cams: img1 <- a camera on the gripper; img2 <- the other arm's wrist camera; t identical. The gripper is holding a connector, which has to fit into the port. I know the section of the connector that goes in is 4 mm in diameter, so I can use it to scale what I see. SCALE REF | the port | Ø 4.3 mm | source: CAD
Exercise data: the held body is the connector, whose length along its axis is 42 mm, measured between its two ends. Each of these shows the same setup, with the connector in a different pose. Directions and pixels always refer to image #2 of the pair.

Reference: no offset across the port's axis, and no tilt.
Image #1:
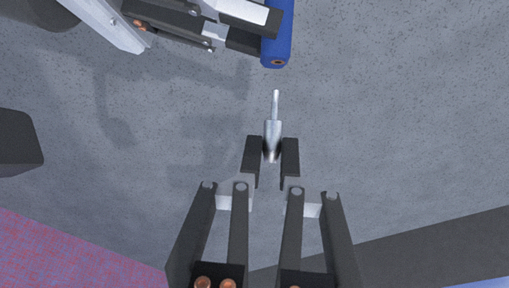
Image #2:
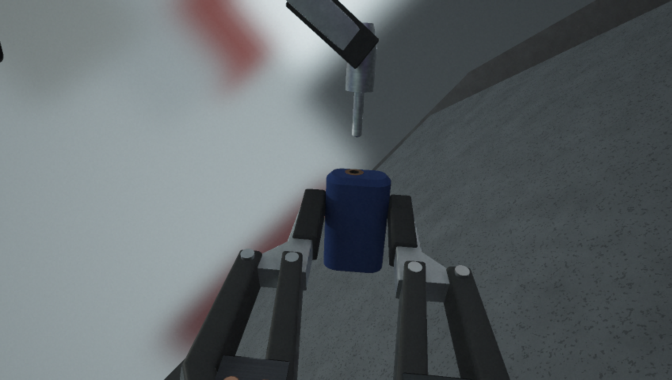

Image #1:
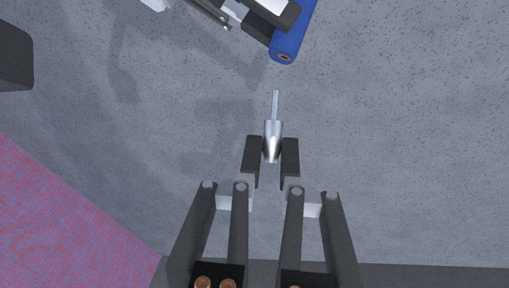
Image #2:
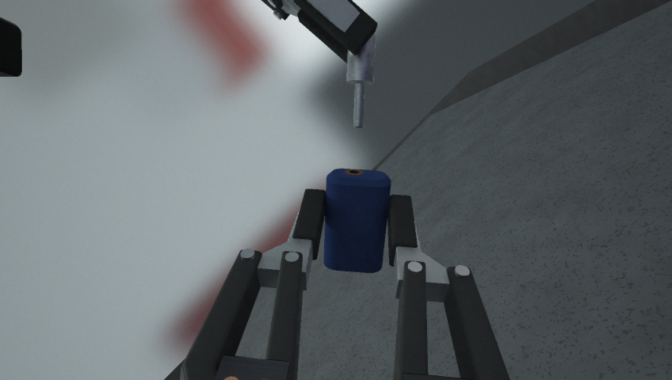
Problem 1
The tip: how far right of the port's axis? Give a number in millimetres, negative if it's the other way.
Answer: 0.4
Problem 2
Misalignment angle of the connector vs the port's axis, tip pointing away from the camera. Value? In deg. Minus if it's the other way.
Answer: -17
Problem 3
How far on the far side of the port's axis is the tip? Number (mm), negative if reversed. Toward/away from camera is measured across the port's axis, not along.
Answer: 2.1
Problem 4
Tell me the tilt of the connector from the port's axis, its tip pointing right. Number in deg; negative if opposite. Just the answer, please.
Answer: 1
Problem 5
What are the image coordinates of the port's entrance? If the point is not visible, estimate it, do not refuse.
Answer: (354, 172)
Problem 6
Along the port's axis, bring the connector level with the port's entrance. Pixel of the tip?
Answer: (355, 170)
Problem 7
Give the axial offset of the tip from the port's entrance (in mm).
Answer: 18.3

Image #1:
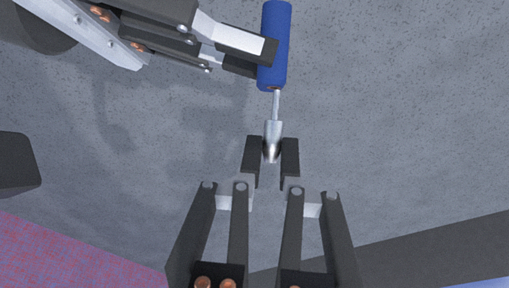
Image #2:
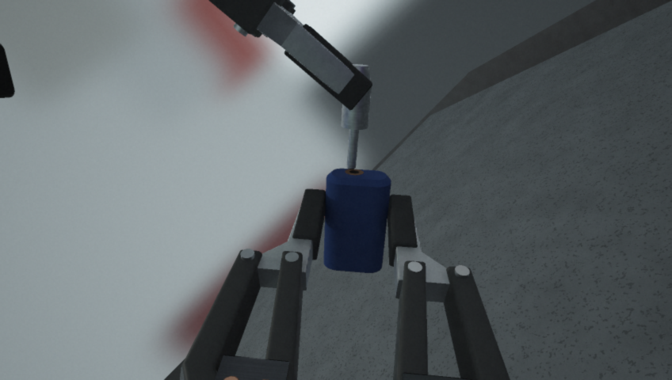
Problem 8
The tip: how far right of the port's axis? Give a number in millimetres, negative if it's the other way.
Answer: -1.5
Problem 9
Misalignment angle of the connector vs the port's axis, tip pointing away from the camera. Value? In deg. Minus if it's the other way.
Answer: 1
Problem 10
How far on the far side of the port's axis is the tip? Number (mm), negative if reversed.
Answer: 1.8
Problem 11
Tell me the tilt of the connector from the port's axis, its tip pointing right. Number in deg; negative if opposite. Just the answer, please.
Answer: -1
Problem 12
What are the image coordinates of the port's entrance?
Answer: (354, 172)
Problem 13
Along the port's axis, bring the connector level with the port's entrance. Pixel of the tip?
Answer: (350, 170)
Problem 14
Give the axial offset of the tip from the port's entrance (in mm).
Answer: 0.9

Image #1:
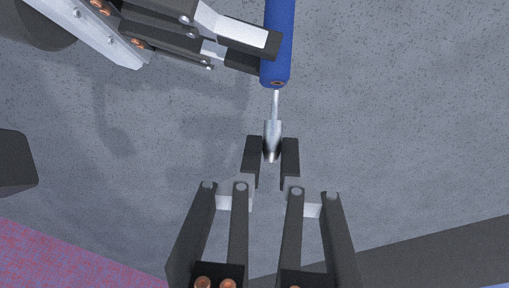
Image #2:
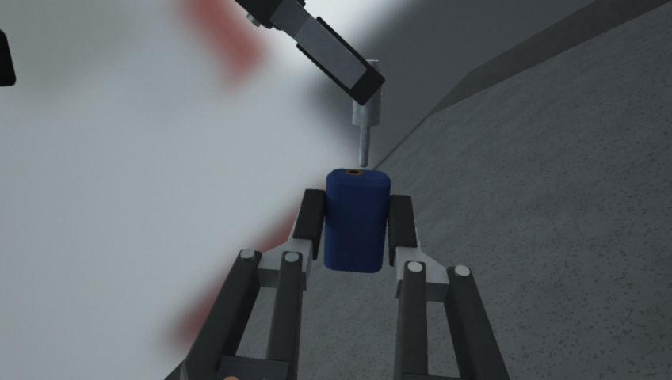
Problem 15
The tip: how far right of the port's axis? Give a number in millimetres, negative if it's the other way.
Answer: 3.7
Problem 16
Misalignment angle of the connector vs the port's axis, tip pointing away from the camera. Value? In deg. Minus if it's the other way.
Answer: 0
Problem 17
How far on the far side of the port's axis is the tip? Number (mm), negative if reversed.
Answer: -0.2
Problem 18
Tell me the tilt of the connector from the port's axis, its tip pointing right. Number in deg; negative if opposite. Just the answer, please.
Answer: 1
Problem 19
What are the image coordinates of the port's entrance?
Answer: (354, 172)
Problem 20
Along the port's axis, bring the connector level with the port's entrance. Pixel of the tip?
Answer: (362, 172)
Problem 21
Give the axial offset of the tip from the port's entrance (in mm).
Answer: 2.8

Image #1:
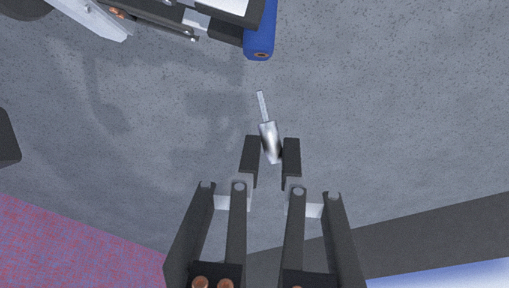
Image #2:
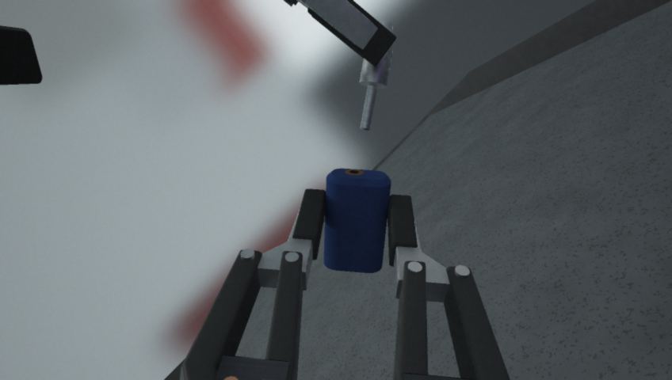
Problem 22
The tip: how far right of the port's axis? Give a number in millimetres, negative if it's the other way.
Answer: 3.2
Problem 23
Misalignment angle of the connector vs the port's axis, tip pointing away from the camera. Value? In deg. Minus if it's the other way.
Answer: -18
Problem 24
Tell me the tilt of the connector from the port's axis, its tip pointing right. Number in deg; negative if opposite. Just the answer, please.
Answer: -6
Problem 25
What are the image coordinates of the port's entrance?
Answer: (354, 172)
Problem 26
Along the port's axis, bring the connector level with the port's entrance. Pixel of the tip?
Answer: (361, 172)
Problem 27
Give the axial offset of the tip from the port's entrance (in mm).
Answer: 18.0
